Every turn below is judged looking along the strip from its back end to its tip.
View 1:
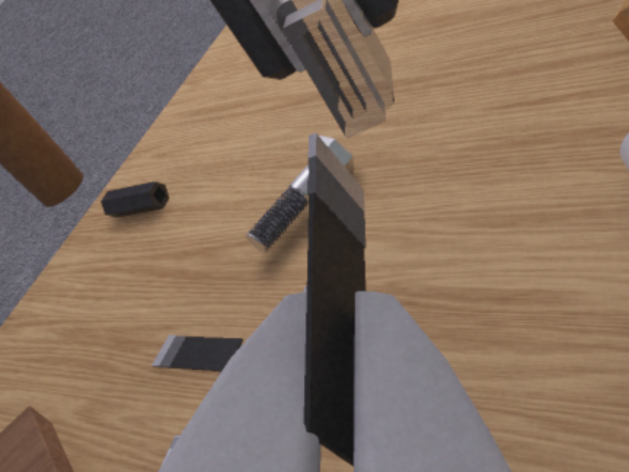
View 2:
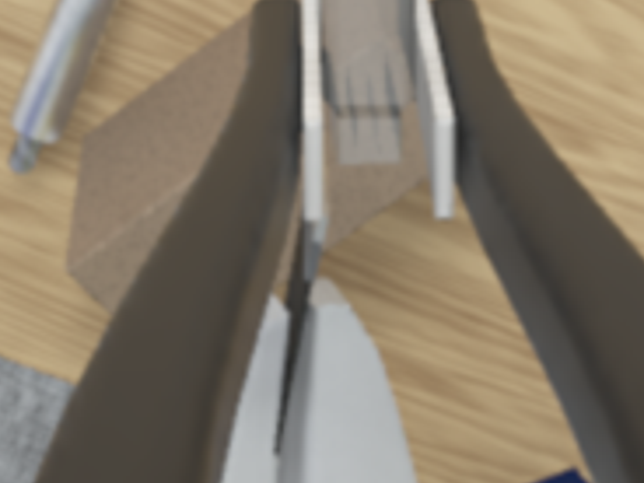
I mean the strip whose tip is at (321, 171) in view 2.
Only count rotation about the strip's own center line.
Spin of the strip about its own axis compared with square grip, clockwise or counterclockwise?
counterclockwise
